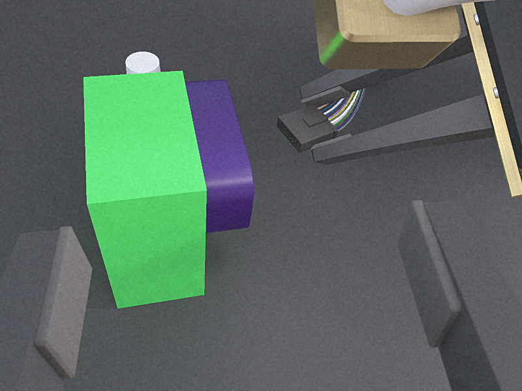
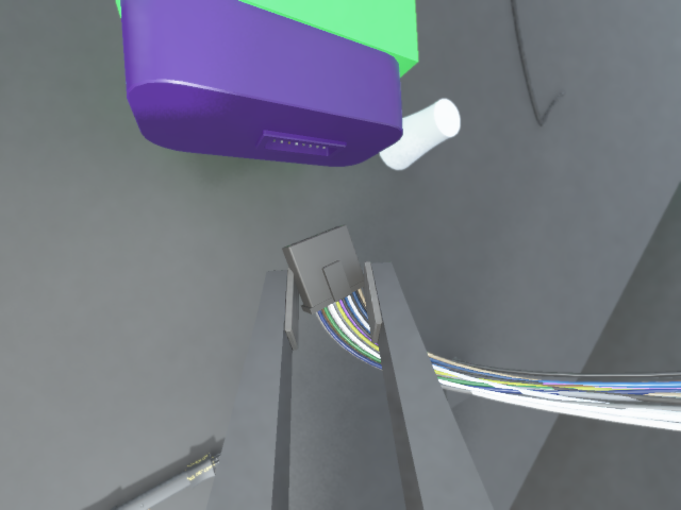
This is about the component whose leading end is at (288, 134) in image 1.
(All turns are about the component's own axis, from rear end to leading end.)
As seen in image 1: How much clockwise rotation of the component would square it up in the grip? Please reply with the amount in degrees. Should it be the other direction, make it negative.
28
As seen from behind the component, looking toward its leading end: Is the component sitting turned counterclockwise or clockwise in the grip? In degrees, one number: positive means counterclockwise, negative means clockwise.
-28
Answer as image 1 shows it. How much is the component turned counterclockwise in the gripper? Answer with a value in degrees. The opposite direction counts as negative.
28
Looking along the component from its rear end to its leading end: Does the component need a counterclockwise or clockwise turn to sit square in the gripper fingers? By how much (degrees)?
counterclockwise, 28 deg
